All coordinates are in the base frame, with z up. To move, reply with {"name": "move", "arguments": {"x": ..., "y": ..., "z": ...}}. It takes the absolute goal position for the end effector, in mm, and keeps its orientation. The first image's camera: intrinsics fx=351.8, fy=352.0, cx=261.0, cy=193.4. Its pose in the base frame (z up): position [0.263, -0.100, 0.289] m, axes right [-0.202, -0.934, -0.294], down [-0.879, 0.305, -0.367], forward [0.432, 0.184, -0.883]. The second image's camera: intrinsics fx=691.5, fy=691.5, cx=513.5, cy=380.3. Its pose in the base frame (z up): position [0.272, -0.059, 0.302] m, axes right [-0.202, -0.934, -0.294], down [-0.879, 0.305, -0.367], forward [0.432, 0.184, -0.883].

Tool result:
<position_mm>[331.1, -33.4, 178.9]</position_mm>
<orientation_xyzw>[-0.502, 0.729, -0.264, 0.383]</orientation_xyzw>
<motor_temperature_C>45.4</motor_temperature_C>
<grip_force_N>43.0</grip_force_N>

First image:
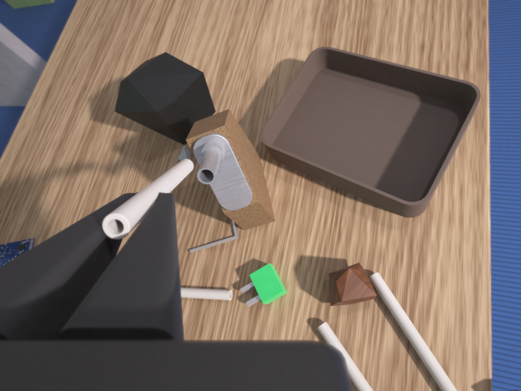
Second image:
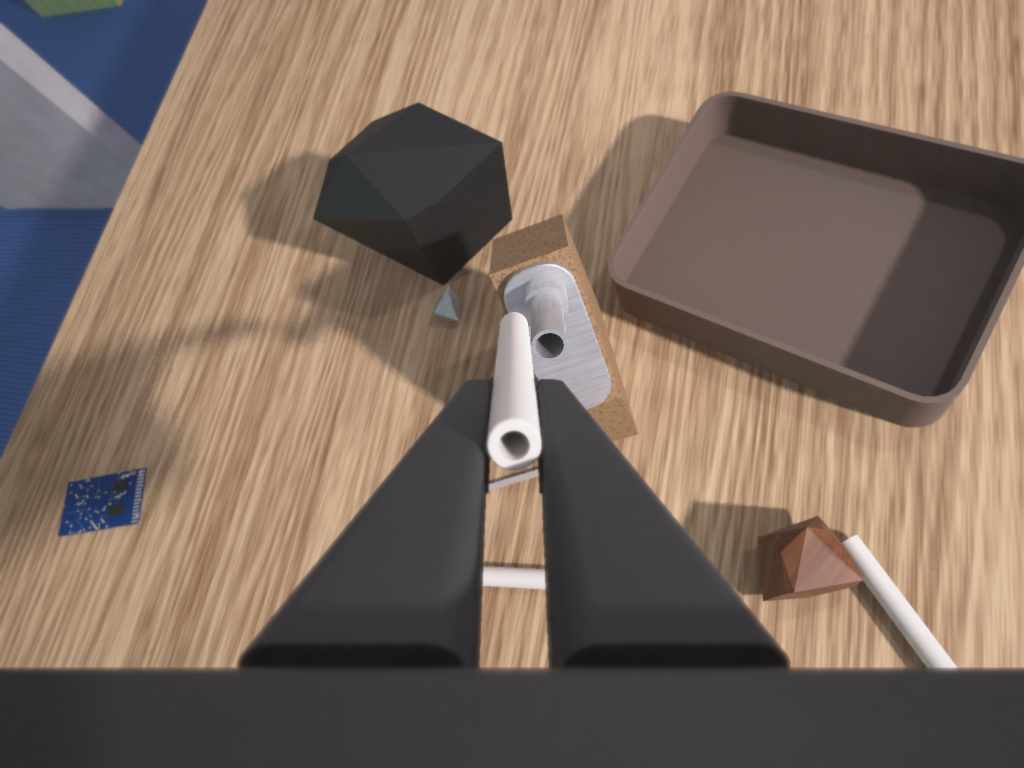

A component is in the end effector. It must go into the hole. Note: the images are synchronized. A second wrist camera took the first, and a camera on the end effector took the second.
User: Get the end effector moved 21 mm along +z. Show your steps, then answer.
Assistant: Now at [331.1, -33.4, 178.9]
Move by [0.0, 0.0, 21.0]
x: 331.1 + 0.0 = 331.1
y: -33.4 + 0.0 = -33.4
z: 178.9 + 21.0 = 199.9
Answer: {"name": "move", "arguments": {"x": 331.1, "y": -33.4, "z": 199.9}}

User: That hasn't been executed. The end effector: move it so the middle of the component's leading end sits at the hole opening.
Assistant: {"name": "move", "arguments": {"x": 326.0, "y": -40.9, "z": 169.4}}
